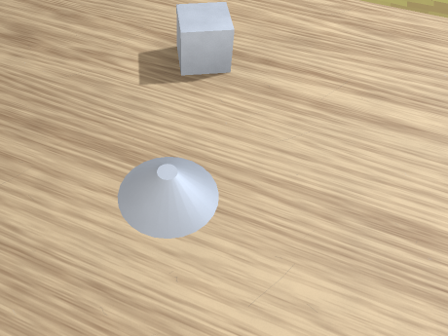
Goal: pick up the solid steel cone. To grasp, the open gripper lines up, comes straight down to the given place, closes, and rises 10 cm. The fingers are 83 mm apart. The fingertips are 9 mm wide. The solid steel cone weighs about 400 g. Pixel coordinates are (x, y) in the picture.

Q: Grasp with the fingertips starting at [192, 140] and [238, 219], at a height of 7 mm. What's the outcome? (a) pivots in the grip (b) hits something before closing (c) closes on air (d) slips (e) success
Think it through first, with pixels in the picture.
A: Way in: clear.
Between the pads: nothing. They close 1 mm short of it.
Answer: c
